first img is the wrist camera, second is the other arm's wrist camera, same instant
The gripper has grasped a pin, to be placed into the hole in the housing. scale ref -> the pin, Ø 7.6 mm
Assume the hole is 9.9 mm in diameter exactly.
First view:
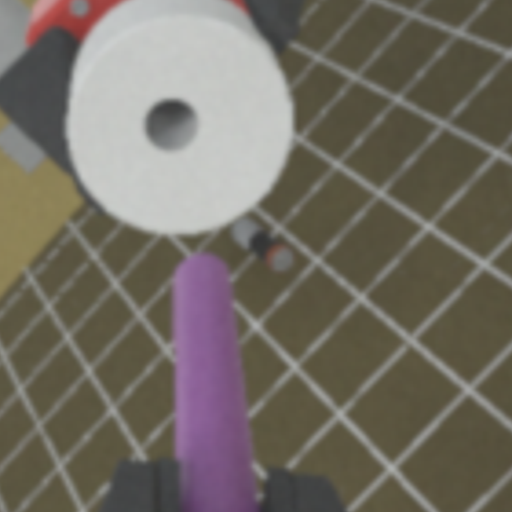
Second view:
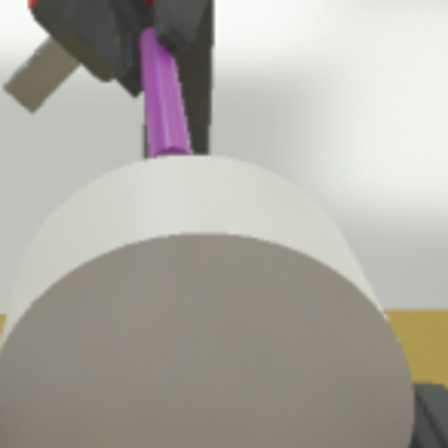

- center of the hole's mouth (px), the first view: (171, 125)
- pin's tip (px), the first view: (202, 280)
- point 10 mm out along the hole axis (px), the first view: (174, 143)
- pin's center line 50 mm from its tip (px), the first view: (214, 468)
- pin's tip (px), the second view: (171, 166)
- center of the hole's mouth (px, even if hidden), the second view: (188, 302)
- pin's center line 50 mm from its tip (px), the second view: (159, 76)
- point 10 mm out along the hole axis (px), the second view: (184, 267)
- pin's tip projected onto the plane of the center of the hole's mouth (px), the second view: (191, 324)
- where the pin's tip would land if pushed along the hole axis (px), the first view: (180, 138)
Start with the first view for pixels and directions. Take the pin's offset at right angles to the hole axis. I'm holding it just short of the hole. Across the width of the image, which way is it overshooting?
To the right.
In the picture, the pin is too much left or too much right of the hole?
Too much right
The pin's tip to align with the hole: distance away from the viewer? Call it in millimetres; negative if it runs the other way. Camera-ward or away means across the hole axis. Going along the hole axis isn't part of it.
-2.7
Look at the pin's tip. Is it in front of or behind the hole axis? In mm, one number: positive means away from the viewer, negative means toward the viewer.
+2.7
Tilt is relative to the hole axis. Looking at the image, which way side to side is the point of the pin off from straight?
Right
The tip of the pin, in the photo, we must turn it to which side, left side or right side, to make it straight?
left
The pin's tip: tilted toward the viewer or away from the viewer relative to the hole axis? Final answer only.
away
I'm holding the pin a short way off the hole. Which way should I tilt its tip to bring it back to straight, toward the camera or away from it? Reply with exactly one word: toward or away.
toward
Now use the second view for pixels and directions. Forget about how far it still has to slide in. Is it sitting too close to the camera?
No
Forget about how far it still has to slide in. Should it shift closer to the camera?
Yes
